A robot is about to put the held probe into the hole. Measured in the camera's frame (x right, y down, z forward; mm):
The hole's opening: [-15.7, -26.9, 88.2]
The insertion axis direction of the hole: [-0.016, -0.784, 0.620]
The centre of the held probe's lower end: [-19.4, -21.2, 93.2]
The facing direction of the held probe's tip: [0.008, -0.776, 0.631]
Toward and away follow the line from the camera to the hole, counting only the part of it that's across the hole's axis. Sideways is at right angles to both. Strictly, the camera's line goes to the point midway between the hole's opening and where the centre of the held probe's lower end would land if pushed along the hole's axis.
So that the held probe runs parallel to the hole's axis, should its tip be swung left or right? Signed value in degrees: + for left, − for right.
2

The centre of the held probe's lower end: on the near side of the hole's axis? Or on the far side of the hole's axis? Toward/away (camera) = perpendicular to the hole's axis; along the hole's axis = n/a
Far side

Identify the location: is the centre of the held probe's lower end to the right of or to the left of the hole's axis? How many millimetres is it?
Left, 1.5 mm
